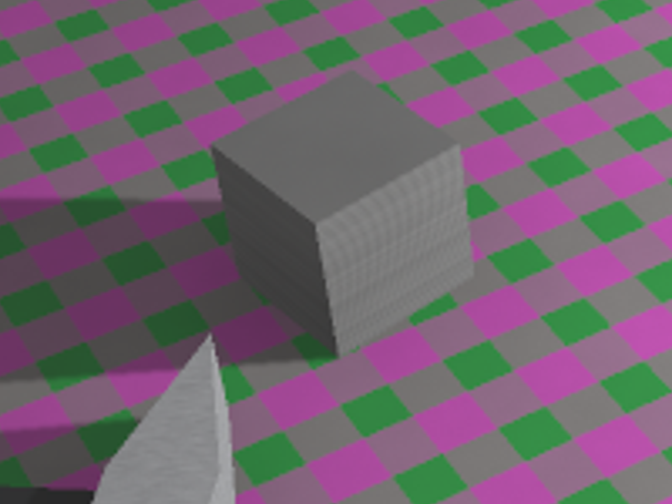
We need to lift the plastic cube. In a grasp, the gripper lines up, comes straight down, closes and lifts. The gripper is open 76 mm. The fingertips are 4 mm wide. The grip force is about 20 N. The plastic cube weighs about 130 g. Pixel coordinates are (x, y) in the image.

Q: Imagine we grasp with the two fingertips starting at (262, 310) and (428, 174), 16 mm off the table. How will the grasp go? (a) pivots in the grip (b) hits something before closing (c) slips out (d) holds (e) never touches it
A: d
